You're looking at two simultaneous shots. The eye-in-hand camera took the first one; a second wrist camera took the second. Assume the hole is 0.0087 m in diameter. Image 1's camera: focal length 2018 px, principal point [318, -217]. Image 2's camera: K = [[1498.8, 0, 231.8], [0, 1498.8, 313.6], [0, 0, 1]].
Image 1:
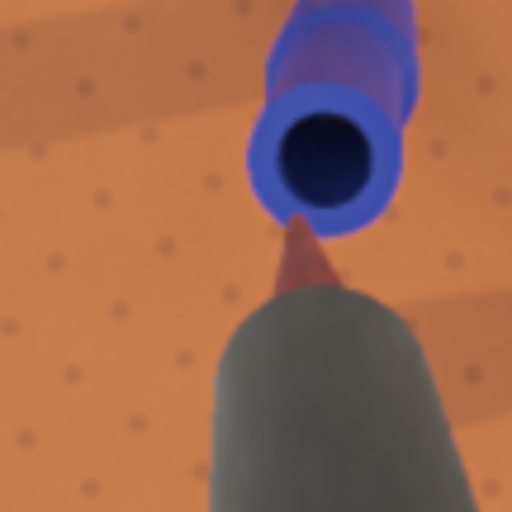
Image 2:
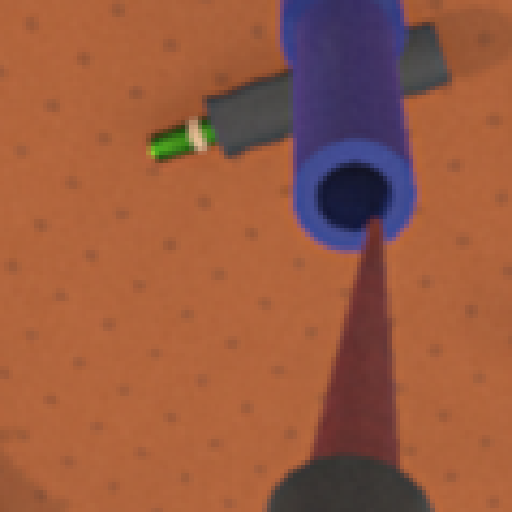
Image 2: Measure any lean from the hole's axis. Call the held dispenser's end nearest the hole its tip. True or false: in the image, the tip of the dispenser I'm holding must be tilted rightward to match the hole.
False

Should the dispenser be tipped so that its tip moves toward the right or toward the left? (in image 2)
Its tip should move toward the left.

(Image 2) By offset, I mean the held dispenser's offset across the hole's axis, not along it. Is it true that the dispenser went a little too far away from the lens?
No

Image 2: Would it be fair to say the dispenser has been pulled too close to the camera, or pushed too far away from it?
pulled

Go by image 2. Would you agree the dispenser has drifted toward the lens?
Yes

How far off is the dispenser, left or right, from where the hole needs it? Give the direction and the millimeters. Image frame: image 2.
2.0 mm right

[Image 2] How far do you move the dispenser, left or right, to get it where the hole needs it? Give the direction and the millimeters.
2.0 mm left

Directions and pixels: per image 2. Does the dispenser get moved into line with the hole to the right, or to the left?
left
